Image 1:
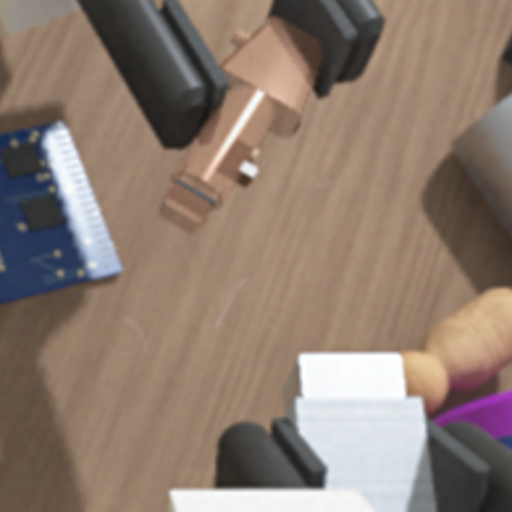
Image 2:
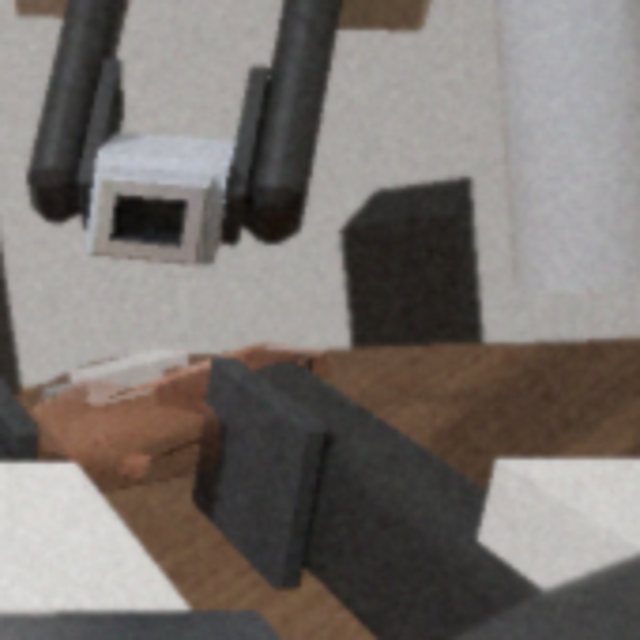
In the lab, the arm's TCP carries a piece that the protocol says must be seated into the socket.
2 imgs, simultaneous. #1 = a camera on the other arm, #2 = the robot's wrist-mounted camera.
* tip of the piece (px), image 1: (178, 219)
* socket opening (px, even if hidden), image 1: (338, 369)
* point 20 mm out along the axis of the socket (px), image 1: (324, 243)
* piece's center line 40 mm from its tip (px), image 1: (289, 46)
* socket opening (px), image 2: (148, 220)
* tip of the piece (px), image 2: (303, 362)
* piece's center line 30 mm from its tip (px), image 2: (115, 434)
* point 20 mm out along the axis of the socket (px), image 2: (126, 257)
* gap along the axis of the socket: 28.6 mm
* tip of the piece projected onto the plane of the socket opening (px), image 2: (310, 293)
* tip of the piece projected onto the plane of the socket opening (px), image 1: (187, 390)
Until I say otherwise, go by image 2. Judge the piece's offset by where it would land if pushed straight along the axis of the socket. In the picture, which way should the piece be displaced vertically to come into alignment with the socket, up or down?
Up
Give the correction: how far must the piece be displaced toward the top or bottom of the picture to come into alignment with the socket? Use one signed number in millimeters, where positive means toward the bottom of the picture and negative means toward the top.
-6.9 mm
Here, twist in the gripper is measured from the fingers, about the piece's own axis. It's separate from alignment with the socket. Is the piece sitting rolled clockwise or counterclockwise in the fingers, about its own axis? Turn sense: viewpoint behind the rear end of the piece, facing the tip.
counterclockwise
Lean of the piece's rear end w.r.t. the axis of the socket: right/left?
left
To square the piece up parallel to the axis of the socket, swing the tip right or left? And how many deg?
left, 30°
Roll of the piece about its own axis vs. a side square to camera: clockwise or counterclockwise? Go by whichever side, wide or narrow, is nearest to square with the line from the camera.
clockwise
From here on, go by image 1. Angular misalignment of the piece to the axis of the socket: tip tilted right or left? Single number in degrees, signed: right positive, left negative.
-29
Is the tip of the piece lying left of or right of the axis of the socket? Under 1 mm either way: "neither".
left
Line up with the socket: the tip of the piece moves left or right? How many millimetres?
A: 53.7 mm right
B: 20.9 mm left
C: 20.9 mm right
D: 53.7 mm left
C
